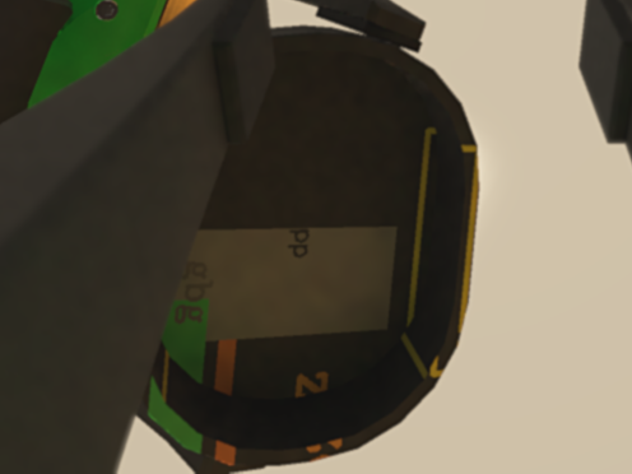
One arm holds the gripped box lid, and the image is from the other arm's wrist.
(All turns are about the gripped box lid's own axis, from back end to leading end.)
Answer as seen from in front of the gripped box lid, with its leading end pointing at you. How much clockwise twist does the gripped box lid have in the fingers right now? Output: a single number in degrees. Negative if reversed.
-15
